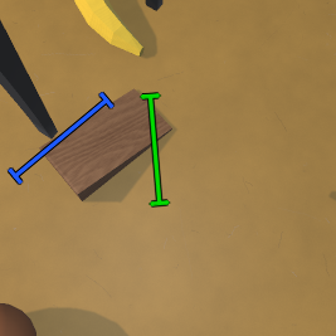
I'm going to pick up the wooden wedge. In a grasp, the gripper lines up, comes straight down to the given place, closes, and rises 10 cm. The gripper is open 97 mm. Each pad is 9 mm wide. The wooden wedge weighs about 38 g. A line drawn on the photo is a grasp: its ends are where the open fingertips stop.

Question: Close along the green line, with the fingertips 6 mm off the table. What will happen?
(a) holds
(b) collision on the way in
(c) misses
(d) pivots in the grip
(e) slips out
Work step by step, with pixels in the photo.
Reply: Open fingertips: (150, 96) and (159, 203)
Way in: clear.
The fingers overlap it by 2 mm from their tips.
They meet a corner or a slope.
That's too steep for friction to hold.
Answer: e
